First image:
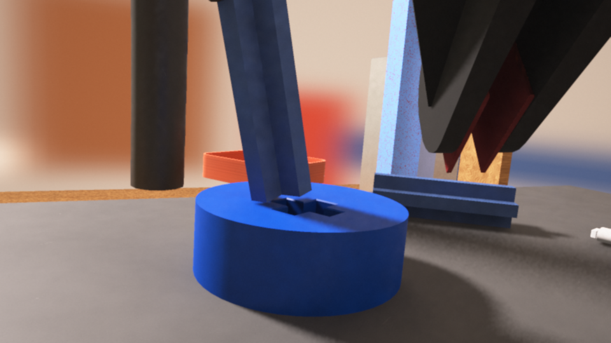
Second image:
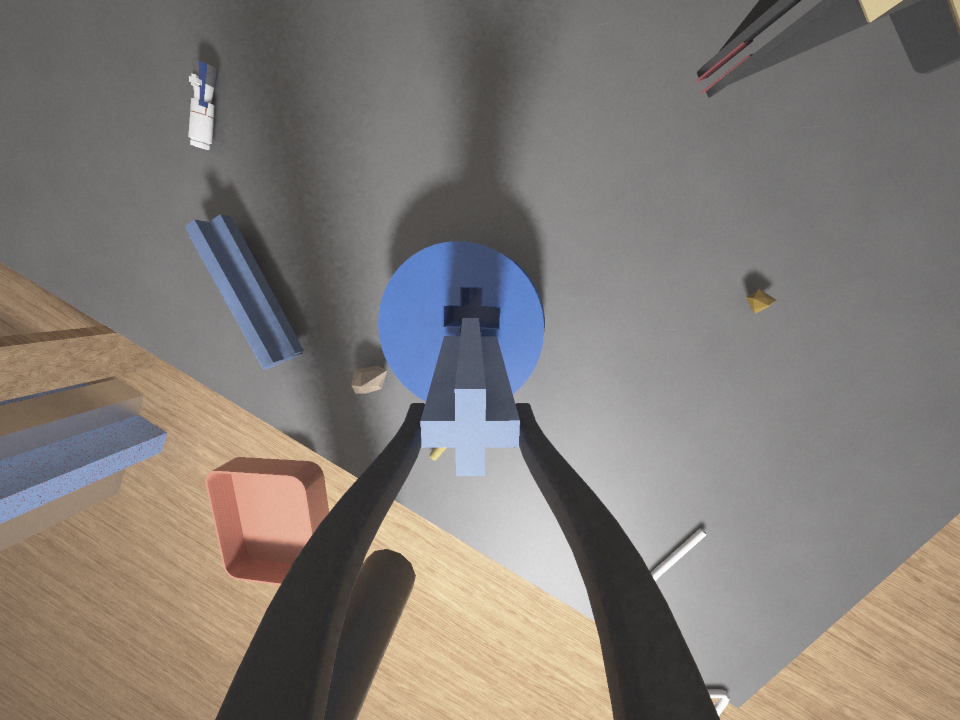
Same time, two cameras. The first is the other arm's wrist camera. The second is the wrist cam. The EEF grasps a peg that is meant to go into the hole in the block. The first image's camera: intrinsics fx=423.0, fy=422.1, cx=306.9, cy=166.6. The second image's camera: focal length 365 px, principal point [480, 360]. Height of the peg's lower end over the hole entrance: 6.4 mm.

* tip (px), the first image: [280, 190]
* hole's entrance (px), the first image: [306, 206]
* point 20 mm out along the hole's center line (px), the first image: [308, 174]
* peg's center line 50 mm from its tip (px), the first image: [268, 112]
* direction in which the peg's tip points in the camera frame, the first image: [0.13, 0.96, 0.25]
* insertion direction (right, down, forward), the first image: [-0.07, 0.99, 0.15]
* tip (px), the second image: [470, 344]
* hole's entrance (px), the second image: [470, 317]
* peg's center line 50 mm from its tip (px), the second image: [470, 365]
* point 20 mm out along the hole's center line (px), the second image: [465, 319]
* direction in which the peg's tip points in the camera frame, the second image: [-0.02, -0.31, 0.95]
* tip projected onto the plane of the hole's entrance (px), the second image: [472, 342]
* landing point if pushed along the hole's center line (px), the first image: [279, 200]

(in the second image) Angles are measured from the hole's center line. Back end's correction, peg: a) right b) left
b

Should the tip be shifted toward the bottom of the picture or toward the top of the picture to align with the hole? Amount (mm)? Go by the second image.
up, 20.2 mm

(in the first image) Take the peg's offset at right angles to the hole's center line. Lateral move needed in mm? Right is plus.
16.8 mm

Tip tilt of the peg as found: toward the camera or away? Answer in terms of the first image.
As found, the tip is tilted 6° away from the camera.

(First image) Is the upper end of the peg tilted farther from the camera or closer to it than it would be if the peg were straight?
closer
